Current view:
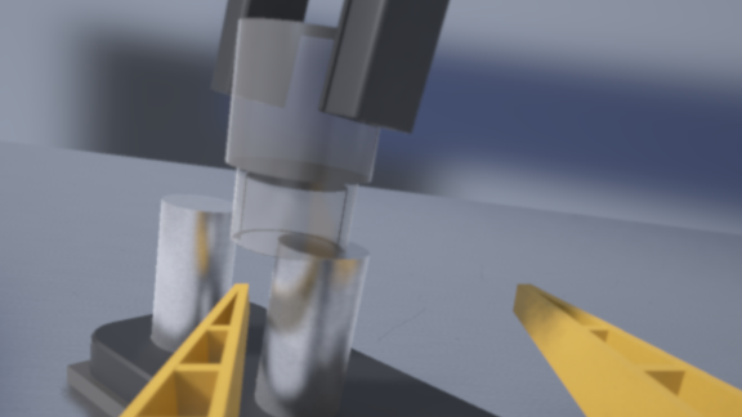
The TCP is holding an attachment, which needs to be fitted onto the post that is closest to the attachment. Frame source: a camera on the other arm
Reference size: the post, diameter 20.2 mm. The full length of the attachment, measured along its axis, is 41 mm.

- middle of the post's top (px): (323, 245)
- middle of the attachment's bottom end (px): (288, 243)
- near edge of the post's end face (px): (323, 257)
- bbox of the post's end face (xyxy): [277, 233, 369, 259]
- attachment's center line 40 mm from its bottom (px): (316, 36)
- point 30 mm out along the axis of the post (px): (348, 101)
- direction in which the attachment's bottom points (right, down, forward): [-0.13, 0.93, 0.36]
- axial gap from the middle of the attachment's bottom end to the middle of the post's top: 0.4 mm
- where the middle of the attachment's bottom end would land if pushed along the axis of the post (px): (288, 245)
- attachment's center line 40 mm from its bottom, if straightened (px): (319, 37)

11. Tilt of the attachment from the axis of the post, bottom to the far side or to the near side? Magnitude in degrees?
far side, 0.6 degrees

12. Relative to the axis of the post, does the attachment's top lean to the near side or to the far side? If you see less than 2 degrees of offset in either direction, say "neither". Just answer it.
neither

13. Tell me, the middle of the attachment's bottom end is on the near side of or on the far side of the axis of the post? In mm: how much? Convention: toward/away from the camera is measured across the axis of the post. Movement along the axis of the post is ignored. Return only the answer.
near side, 4.9 mm

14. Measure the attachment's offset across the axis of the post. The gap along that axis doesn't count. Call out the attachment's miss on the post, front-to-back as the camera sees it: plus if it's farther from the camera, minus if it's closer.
-4.9 mm
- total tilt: 1.0 degrees
